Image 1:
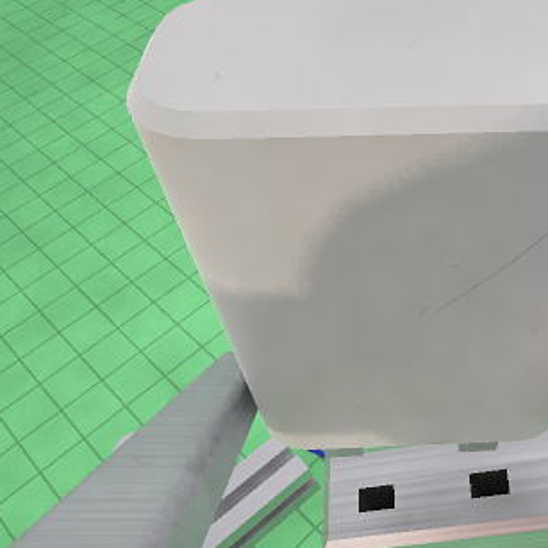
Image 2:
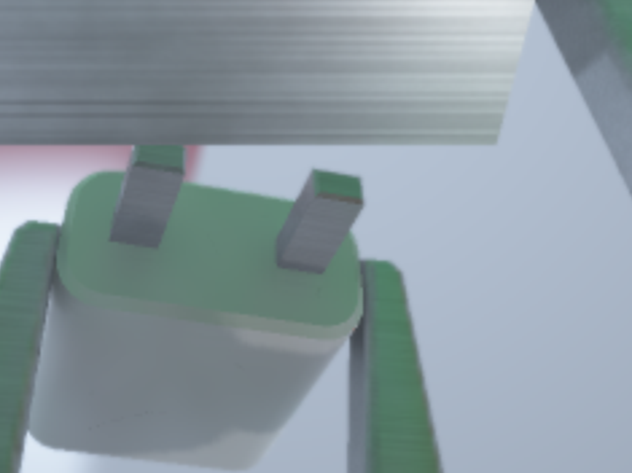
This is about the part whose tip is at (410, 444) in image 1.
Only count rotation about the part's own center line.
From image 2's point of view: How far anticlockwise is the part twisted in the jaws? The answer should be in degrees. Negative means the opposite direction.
-2.7
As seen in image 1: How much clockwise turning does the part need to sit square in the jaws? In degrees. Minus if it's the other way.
2.7
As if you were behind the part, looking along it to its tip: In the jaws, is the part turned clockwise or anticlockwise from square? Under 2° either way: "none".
Anticlockwise
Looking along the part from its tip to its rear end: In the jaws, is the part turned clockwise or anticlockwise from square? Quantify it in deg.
Clockwise, 2.7°
